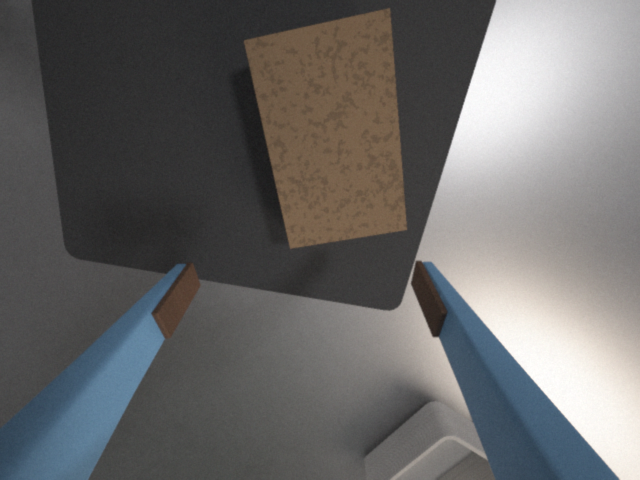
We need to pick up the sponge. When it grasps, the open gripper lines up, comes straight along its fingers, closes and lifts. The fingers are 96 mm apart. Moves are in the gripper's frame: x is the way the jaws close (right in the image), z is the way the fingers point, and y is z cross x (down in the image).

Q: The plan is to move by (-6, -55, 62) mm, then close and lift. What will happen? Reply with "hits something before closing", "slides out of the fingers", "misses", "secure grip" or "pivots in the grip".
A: hits something before closing

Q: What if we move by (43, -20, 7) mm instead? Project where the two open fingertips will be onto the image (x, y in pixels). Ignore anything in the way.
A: (290, 226) and (520, 223)

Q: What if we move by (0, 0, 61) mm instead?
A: (236, 212) and (385, 210)

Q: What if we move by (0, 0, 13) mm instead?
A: (207, 257) and (405, 255)

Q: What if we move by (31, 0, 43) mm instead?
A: (280, 225) and (445, 223)
